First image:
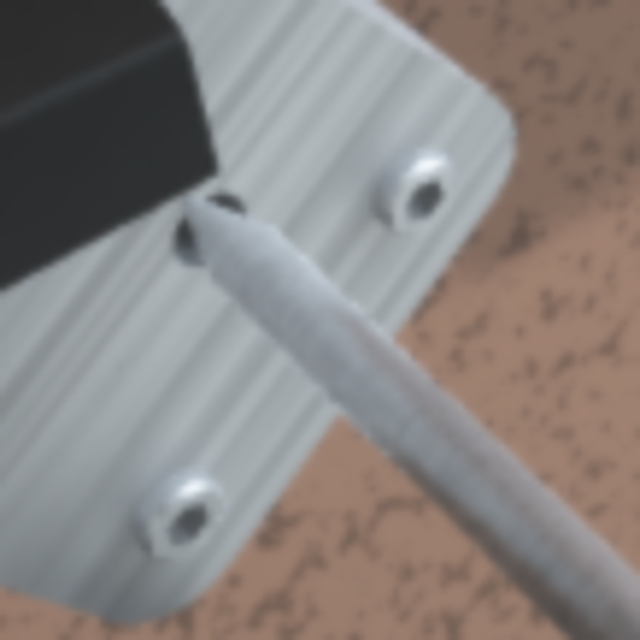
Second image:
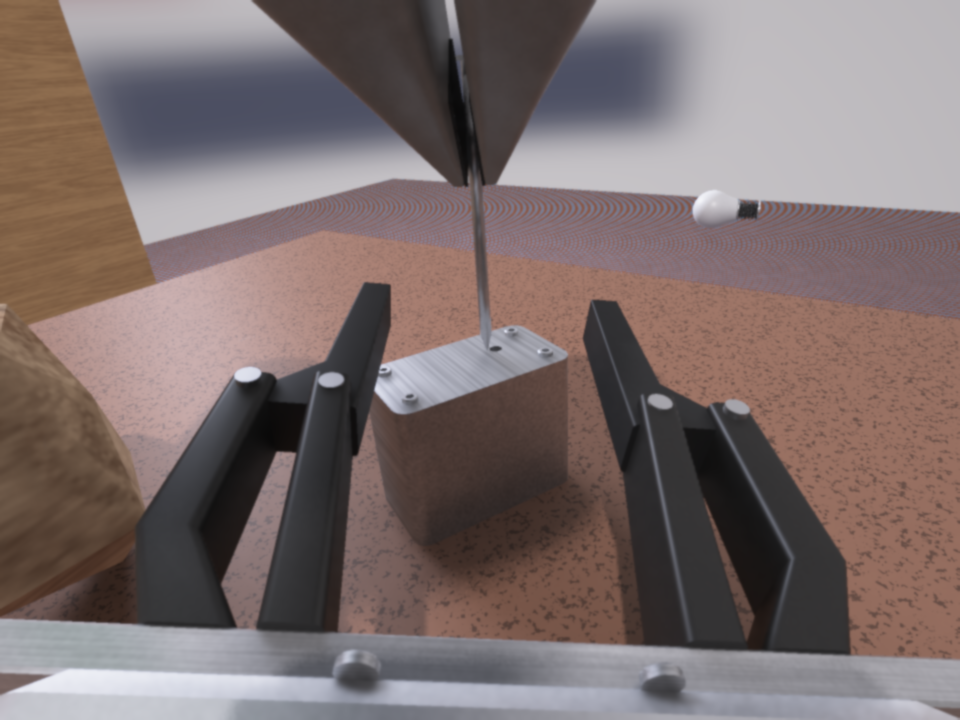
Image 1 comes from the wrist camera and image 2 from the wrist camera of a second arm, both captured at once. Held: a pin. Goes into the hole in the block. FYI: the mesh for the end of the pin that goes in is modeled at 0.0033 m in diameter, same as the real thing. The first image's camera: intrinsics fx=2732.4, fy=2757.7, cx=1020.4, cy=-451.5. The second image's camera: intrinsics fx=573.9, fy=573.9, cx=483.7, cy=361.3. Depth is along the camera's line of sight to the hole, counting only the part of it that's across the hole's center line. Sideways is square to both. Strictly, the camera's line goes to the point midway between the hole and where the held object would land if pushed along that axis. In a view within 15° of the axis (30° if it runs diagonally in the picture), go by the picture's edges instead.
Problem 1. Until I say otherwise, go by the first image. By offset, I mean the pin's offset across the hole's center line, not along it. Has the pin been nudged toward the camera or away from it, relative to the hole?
Toward it

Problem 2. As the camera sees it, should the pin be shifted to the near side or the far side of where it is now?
the far side
